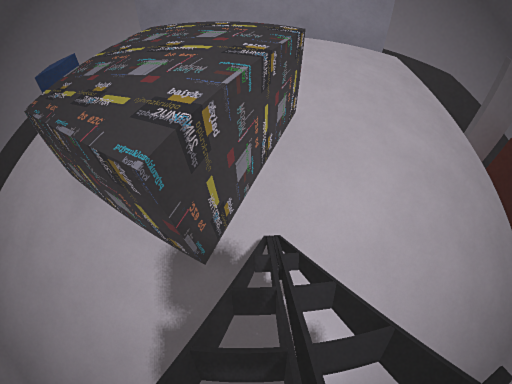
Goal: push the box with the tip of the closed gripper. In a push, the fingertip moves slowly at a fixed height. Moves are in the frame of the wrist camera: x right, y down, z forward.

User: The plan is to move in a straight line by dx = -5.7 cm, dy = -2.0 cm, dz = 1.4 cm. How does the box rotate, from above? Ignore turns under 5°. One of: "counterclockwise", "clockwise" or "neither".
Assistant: clockwise

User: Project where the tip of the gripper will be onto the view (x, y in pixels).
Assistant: (185, 204)
